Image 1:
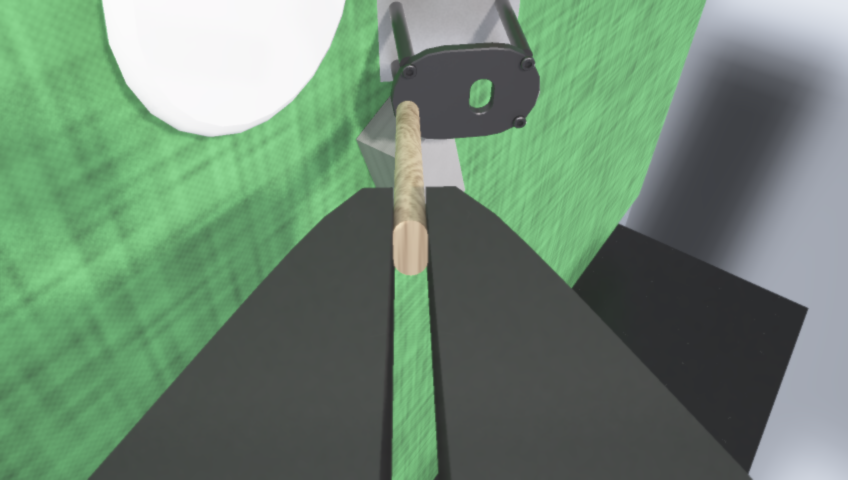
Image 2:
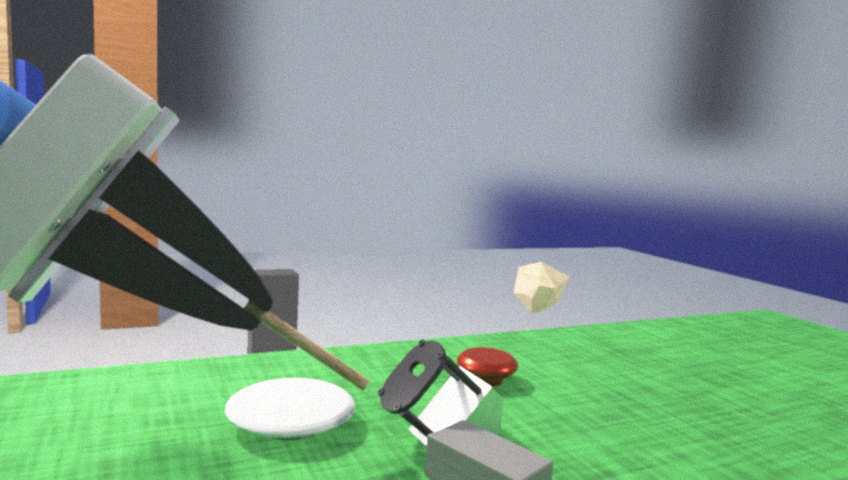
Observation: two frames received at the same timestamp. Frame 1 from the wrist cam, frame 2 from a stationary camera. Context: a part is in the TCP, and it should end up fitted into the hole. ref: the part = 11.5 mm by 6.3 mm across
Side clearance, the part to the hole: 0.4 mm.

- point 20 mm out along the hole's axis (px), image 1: (494, 138)
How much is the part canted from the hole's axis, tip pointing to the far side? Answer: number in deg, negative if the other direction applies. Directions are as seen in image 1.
20
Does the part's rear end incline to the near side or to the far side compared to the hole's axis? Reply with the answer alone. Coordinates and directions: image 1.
near side
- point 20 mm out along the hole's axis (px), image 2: (393, 347)
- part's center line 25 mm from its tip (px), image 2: (326, 358)
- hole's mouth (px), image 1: (481, 97)
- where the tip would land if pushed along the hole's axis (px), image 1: (401, 88)
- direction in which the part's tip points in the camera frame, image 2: [0.79, 0.59, 0.18]
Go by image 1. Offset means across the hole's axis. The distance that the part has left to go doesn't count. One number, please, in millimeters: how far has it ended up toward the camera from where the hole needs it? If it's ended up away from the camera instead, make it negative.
+10.8 mm
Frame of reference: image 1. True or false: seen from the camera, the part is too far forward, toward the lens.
True
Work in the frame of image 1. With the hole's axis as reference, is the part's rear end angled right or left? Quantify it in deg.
left, 1°
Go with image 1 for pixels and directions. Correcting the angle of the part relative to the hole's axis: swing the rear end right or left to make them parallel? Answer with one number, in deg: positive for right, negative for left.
1
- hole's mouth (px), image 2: (416, 368)
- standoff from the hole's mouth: 15.6 mm
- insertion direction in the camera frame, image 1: [-0.14, -0.73, 0.67]
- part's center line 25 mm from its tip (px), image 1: (408, 152)
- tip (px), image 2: (364, 384)
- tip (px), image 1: (407, 120)
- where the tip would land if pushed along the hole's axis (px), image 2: (383, 400)
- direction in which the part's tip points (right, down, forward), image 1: [-0.03, -0.47, 0.88]
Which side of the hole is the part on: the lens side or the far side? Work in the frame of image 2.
the far side
